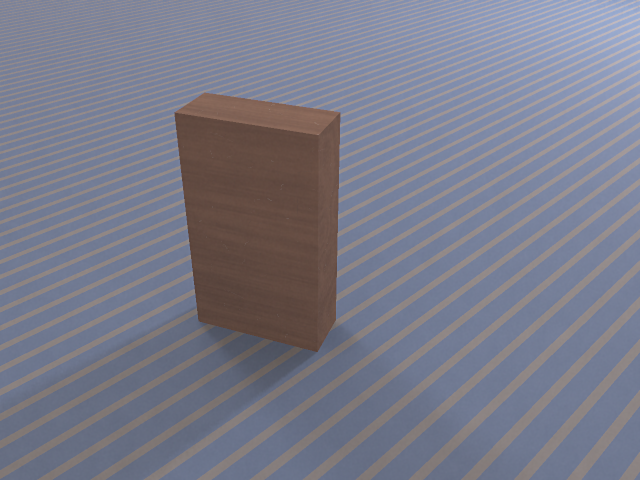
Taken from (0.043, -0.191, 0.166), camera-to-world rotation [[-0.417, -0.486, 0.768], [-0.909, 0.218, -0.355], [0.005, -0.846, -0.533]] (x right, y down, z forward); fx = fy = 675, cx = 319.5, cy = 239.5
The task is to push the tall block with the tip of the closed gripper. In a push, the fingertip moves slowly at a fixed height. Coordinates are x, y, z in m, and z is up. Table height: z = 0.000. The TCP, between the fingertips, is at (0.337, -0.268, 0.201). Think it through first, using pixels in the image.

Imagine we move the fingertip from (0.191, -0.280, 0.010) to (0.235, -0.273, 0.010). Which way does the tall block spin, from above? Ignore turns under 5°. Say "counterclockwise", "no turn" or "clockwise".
Center of mass: (262, 226)
Path: (375, 361) to (303, 294)
Looking along the push, its line passes 0.014 m right of the center of mass.
Pushing on the right turns it counterclockwise.
Answer: counterclockwise
